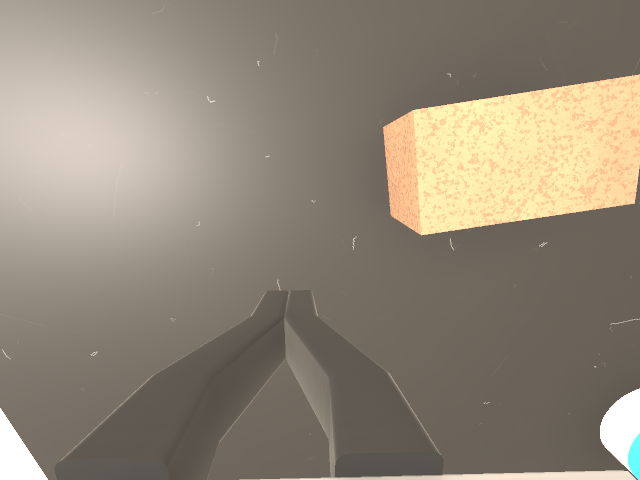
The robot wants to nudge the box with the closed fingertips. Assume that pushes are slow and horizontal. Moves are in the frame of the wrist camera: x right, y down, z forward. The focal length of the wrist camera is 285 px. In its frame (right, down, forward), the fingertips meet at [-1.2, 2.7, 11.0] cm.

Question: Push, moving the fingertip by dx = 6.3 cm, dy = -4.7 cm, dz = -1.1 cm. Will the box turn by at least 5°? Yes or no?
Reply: No

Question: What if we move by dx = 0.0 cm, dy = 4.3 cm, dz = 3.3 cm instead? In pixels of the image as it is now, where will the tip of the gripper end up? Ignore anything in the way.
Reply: [296, 380]

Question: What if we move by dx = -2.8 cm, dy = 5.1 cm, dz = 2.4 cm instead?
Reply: [234, 406]

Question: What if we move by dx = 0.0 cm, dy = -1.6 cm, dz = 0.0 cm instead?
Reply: [289, 269]

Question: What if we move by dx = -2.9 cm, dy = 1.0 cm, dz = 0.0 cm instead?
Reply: [214, 336]
